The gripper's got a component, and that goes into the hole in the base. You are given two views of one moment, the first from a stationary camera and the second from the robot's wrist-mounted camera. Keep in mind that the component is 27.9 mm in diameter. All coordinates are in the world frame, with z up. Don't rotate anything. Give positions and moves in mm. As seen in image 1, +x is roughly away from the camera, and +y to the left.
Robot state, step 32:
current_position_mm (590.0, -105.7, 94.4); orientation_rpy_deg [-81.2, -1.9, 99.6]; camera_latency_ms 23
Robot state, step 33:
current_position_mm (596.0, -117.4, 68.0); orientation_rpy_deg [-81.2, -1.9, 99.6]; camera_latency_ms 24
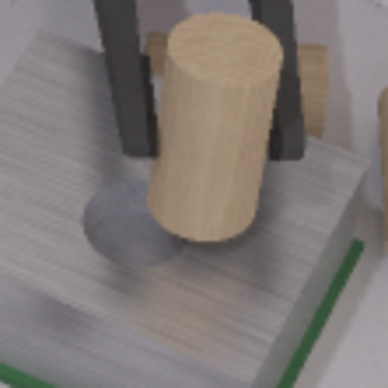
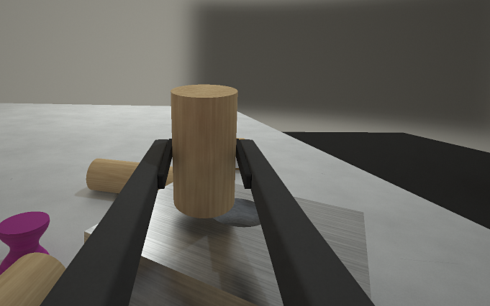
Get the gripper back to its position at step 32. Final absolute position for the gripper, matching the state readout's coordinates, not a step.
(590.0, -105.7, 94.4)

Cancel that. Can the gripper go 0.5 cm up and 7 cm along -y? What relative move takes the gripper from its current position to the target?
(0.0, -70.0, 5.0)

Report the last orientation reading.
[-81.2, -1.9, 99.6]
